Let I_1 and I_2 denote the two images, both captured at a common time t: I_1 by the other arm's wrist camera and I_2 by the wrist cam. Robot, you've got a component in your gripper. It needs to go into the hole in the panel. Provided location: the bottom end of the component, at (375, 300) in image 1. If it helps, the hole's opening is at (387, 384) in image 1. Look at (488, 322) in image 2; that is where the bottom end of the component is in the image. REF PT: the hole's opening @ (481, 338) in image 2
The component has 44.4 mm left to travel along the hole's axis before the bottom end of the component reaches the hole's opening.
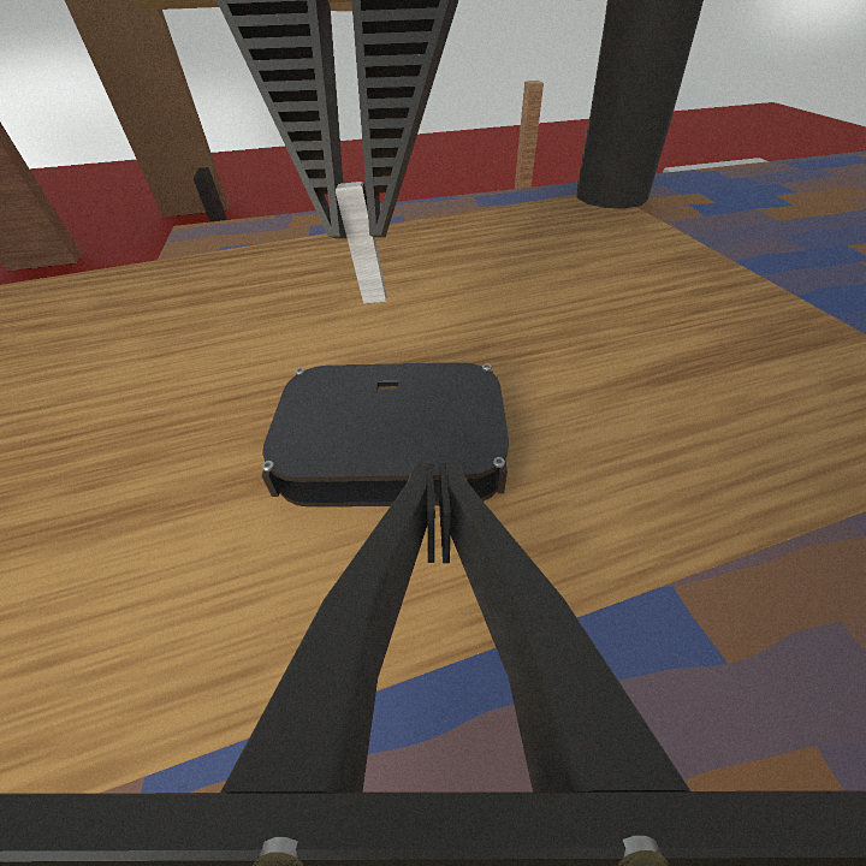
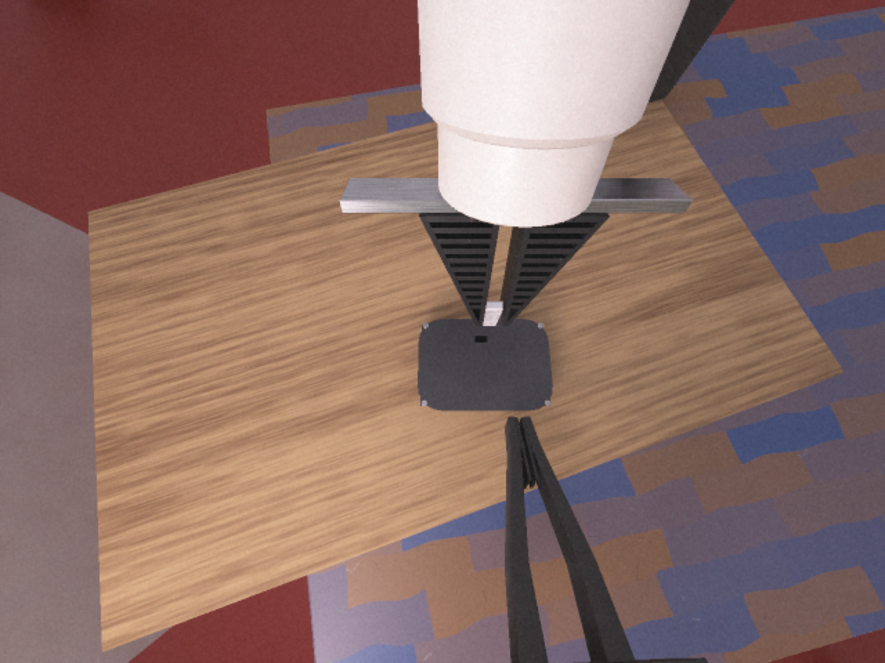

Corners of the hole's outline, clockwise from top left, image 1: (377, 381), (397, 381), (397, 388), (376, 388)
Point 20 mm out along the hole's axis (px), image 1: (382, 350)
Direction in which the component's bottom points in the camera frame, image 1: [0.10, 0.64, 0.76]
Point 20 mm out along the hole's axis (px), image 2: (484, 333)
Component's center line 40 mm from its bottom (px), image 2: (493, 307)
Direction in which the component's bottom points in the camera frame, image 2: [0.07, 0.21, 0.97]
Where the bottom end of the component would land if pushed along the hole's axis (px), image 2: (480, 337)
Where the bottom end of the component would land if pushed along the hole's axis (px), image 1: (386, 383)
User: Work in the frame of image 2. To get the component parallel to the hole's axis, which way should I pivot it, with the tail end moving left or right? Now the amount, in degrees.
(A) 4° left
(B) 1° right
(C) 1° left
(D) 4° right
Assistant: D
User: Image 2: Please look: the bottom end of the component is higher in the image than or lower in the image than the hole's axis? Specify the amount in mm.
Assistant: Higher, 1.3 mm
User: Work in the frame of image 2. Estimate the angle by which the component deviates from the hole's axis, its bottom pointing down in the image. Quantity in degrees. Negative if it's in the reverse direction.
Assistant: -3
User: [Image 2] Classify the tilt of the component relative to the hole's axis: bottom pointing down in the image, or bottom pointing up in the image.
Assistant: Up
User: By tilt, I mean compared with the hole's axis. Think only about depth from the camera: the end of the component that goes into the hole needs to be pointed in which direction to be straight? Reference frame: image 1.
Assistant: Toward the camera
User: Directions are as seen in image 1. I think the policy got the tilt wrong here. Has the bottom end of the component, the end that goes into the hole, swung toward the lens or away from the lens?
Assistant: away
